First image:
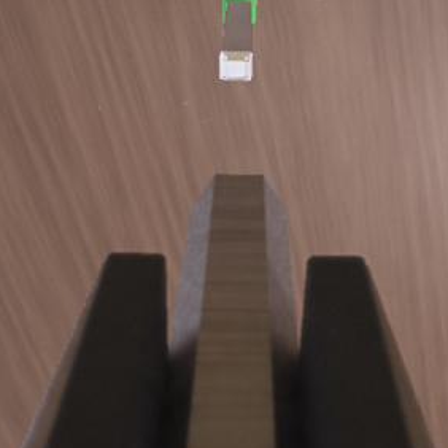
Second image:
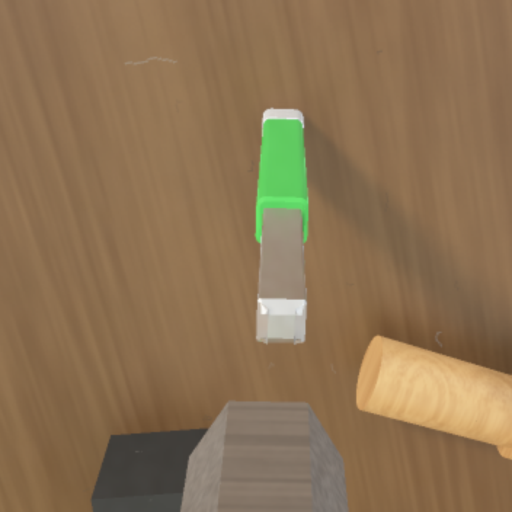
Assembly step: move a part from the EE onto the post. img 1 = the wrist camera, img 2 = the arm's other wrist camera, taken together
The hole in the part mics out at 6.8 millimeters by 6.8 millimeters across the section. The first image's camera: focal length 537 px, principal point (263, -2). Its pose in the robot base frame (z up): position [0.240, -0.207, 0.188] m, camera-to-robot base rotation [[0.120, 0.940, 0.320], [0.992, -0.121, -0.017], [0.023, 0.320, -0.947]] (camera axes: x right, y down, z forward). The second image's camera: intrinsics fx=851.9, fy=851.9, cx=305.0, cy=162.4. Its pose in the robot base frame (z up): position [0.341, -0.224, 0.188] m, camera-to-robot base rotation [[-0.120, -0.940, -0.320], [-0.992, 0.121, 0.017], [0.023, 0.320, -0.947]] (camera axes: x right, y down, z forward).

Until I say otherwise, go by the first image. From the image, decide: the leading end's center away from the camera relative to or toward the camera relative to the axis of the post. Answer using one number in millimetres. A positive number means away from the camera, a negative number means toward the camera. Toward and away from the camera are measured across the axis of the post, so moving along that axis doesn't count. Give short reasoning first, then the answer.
The first image: leading end at (238, 208), post at (235, 69)
The second image: leading end at (266, 456), post at (281, 326)
Let g be the gap along the axis, d the offset away from the first image's camera, and s the offset to the right in the first image
s ≈ 1.4 mm
In the first image it looks 19.8 mm out along the axis: 0.44 g + 0.9 d - 0.01 s = 19.8
In the second image it looks 11.3 mm out along the axis: 0.49 g - 0.87 d - 0.03 s = 11.3
Solving: g = 33.3 mm, d = 5.7 mm
=> +5.7
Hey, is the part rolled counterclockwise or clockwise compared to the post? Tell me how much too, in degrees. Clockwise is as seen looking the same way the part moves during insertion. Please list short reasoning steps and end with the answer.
Across its leading end, its midline runs from (193, 207) to (282, 209)
Matched to the post, that would run from (193, 207) to (282, 209)
So it's rolled about 0°
=> 0°
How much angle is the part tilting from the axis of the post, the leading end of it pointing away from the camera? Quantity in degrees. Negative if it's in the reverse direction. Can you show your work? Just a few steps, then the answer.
If it were straight, the part would be seen about 40° from end-on
It's seen about 39° from end-on
Its back end leans 40 - 39 = 1° toward the camera, so its leading end points away from the camera
=> +1
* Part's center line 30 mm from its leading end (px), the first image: (231, 432)
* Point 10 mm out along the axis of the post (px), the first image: (234, 93)
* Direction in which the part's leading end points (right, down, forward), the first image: [-0.02, -0.30, 0.95]
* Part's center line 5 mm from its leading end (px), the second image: (265, 495)
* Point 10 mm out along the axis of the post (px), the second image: (280, 369)
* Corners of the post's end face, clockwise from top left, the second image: (261, 308), (302, 309), (300, 344), (260, 343)
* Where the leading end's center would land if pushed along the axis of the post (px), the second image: (271, 285)
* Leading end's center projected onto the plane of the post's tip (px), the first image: (241, 95)
